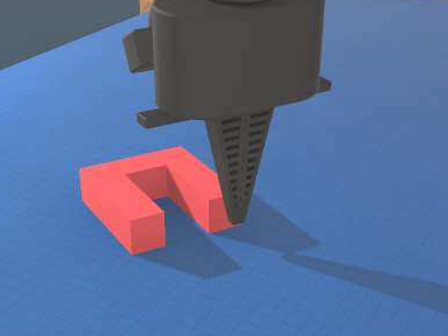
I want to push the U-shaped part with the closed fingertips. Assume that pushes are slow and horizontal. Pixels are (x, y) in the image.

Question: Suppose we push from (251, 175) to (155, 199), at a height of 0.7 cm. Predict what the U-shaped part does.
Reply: It slides along with almost no turn.
